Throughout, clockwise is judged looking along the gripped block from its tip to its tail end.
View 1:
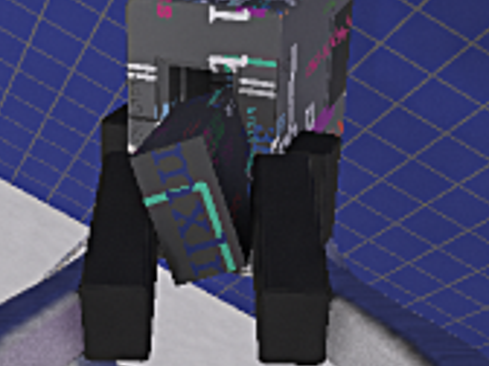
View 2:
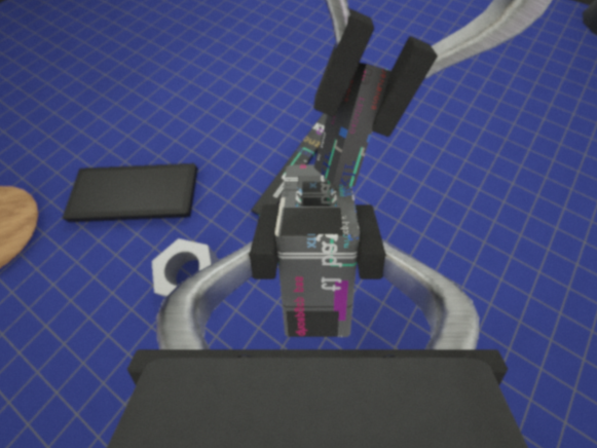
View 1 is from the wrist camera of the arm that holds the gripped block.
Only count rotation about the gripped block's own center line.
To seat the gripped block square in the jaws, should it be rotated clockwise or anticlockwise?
anticlockwise

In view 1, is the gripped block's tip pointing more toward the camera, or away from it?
away

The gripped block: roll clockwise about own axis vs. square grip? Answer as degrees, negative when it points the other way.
+19
